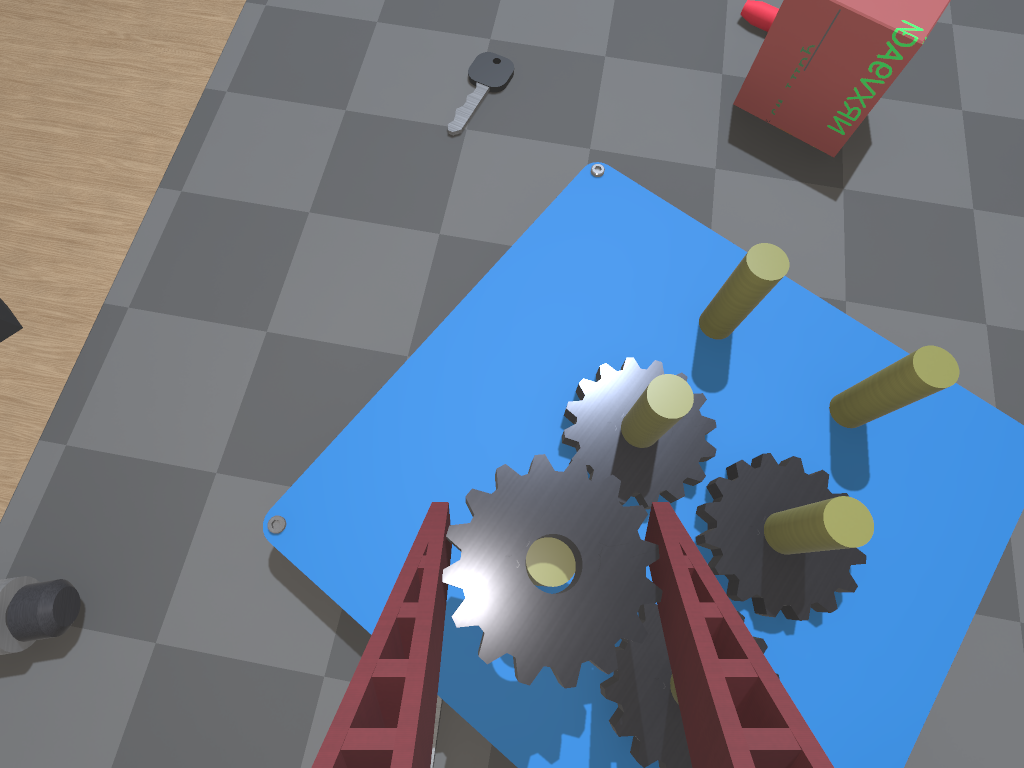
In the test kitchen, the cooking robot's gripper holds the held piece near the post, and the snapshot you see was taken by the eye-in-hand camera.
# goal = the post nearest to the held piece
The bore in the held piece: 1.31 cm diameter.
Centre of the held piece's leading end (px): [548, 565]
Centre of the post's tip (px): [551, 559]
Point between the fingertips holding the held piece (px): [549, 522]
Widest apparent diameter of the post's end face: 55 px
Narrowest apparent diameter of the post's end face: 51 px
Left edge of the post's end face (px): [525, 559]
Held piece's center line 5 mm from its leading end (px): [551, 564]
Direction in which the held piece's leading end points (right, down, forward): [-0.08, 0.35, 0.93]
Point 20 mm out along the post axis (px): [559, 555]

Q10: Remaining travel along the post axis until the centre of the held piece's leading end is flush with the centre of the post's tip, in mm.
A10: Hard to tell when looking along the axis: probably 0 to 7 mm. A look from the side would settle it.
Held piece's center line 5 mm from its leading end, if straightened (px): [550, 564]
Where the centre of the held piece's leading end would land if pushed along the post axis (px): [548, 565]

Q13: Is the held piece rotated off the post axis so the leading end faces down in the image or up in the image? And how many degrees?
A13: Down, 1°

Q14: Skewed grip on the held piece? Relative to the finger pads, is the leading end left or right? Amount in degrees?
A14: Left, 4°

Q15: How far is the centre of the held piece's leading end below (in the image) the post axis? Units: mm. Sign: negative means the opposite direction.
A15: +1.5

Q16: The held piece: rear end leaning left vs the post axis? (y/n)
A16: No

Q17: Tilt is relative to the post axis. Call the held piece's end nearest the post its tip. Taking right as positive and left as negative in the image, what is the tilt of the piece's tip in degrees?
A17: -3°
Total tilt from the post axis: 3°
